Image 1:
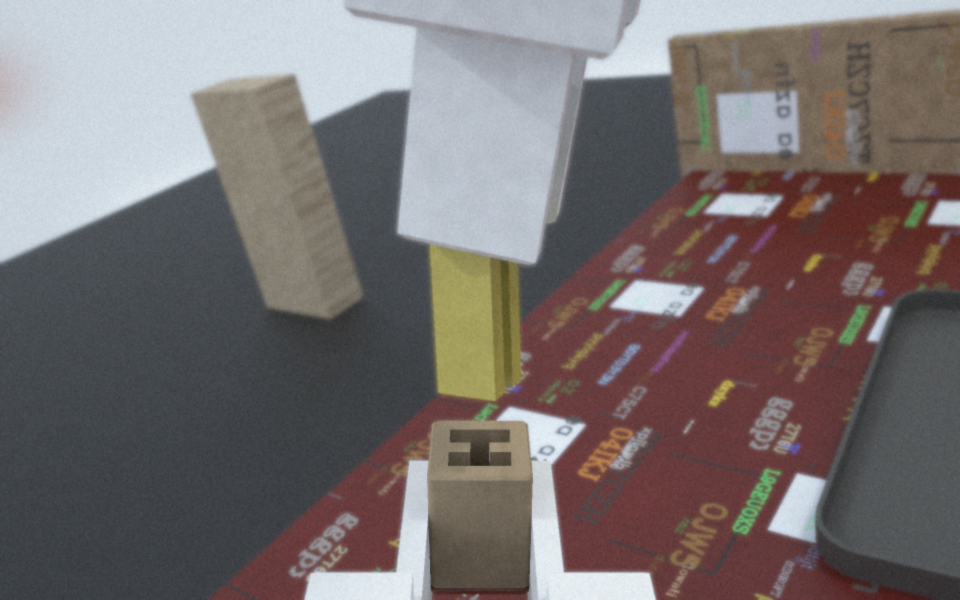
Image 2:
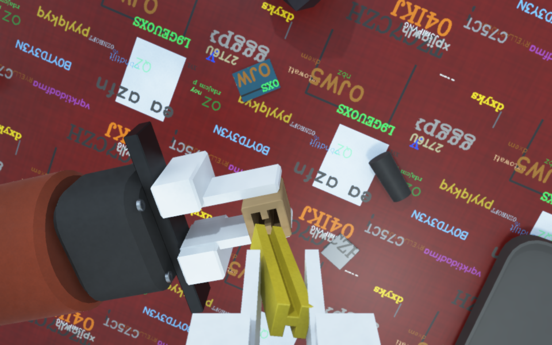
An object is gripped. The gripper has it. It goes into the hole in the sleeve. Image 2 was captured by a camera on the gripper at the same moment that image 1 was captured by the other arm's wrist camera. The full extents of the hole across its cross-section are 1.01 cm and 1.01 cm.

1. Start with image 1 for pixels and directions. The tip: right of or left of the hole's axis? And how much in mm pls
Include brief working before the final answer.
Tip at [480, 387], hole at [480, 447]
Gap along the axis ≈ 11.3 mm
Pushed straight in, it lands at [480, 447]
Its miss has a component of 0.6 px right
Scale that way ≈ 6.13 px/mm
Offset = 0.6 / 6.13 = 0.1 mm
=> Right, 0.1 mm

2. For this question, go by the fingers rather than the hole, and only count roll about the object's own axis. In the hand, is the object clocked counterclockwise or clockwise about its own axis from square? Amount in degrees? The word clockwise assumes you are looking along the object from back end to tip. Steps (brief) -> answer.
Across its tip, its midline runs from [453, 383] to [509, 391]
Square in the fingers, that would run from [450, 385] to [511, 388]
So it's rolled about 12° clockwise
=> Clockwise, 12°

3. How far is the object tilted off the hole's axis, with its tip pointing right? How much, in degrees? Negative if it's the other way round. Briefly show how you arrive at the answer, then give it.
Tip at [480, 387]
10 mm back along its center line: [477, 326]
If it were straight, that would be at [480, 330]
The difference has a component of 2.7 px left
At about 6.53 px/mm, that's 2.7 / 6.53 = 0.4 mm
Its back end leans asin(0.4 / 10) = 2° that way, so its tip points right
=> 2

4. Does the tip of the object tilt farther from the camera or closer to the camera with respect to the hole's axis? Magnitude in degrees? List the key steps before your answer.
If it were straight, the object would be seen about 59° from end-on
It's seen about 69° from end-on
Its back end leans 69 - 59 = 10° farther from the camera, so its tip points closer to the camera
=> Closer, 10°

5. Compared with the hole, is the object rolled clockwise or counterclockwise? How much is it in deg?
Clockwise, 26°

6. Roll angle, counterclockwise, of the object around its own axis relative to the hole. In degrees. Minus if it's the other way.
-26

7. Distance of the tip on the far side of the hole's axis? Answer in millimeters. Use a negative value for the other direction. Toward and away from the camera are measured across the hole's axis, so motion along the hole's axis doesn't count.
0.0

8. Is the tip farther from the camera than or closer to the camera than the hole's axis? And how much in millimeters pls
0.0 mm

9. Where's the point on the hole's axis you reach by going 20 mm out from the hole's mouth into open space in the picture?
[480, 338]

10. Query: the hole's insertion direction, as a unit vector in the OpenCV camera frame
[0.00, 0.91, 0.42]

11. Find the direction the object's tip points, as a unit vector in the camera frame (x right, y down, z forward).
[0.04, 0.97, 0.25]

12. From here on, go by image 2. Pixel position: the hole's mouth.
[266, 222]

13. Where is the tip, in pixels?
[265, 237]

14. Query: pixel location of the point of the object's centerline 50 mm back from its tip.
[290, 317]

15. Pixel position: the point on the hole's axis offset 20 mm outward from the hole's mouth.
[264, 249]

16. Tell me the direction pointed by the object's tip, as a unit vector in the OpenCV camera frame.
[-0.15, -0.29, 0.94]

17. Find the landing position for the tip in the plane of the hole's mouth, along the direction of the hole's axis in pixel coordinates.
[266, 222]
